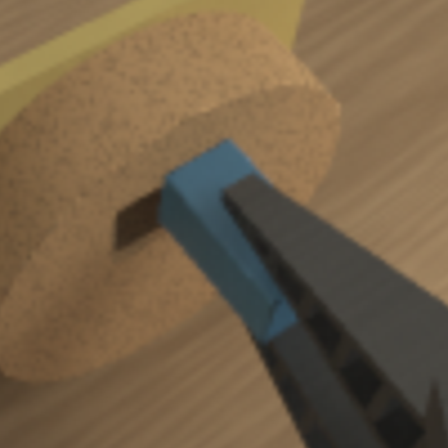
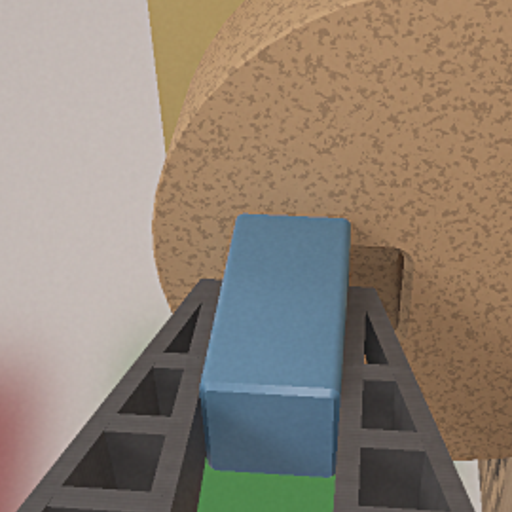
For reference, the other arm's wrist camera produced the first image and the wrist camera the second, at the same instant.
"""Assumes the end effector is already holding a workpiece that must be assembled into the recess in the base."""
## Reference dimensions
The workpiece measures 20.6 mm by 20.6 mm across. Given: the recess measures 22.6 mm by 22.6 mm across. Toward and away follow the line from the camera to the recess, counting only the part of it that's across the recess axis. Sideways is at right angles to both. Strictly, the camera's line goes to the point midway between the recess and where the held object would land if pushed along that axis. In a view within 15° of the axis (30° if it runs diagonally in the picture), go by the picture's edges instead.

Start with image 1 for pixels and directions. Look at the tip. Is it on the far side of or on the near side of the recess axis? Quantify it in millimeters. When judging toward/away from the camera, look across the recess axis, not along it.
near side, 4.3 mm
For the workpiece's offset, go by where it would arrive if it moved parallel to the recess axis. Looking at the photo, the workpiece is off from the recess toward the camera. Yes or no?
Yes
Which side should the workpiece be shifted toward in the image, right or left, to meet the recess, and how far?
Left, 12.7 mm
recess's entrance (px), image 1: (155, 215)
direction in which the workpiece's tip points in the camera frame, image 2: [0.08, -0.64, 0.77]
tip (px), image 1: (192, 178)
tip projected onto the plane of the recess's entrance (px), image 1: (191, 177)
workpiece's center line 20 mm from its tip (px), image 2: (284, 333)
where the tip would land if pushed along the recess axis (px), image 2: (294, 255)
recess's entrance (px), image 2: (341, 297)
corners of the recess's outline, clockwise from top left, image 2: (282, 249), (405, 255), (397, 341), (284, 334)
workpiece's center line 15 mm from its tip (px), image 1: (230, 222)
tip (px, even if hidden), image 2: (294, 256)
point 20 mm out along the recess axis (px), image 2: (336, 376)
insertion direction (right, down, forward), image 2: [0.08, -0.65, 0.76]
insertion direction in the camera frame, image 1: [-0.57, -0.74, 0.34]
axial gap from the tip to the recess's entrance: 0.3 mm
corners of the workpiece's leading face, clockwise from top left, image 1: (164, 175), (226, 138), (218, 181), (158, 217)
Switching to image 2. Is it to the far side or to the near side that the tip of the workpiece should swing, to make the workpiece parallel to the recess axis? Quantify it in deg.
near side, 1°
